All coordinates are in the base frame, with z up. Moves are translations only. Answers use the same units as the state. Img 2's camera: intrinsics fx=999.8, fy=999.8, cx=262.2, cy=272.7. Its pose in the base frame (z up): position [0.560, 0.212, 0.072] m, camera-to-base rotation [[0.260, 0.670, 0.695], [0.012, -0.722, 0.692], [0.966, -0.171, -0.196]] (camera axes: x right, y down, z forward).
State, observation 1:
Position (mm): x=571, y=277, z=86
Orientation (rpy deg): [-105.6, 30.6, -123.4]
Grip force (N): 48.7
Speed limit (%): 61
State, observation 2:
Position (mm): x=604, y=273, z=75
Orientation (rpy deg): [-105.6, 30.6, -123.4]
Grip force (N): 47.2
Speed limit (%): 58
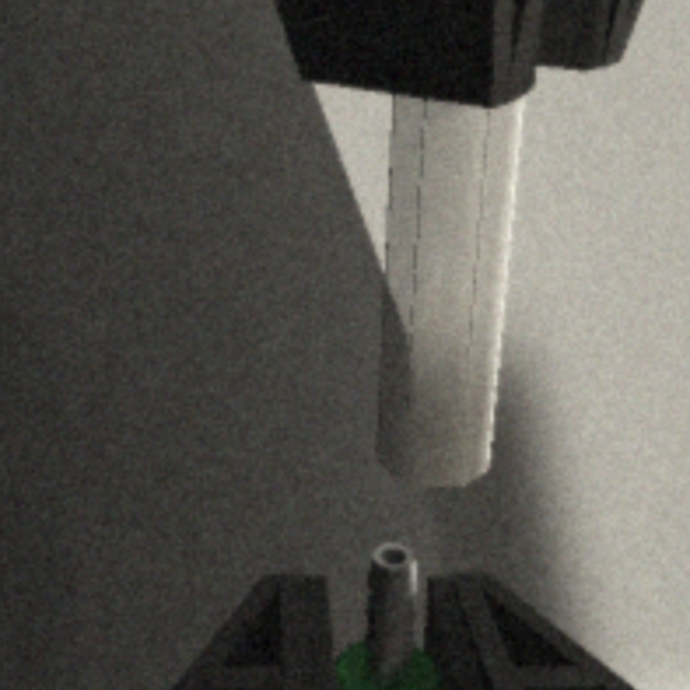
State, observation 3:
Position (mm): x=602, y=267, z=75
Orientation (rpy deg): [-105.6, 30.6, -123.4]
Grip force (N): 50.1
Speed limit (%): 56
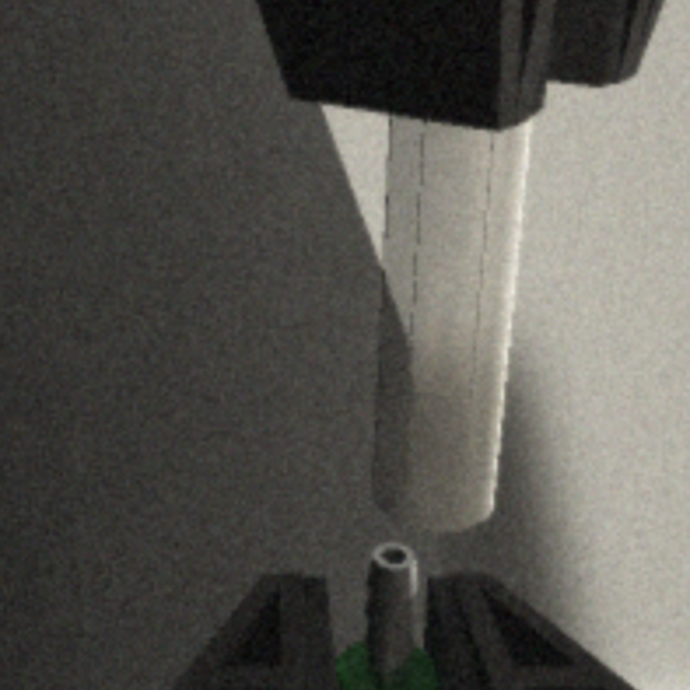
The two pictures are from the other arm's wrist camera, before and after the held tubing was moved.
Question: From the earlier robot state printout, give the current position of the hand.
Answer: x=602, y=267, z=75
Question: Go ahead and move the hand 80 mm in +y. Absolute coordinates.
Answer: x=602, y=347, z=75
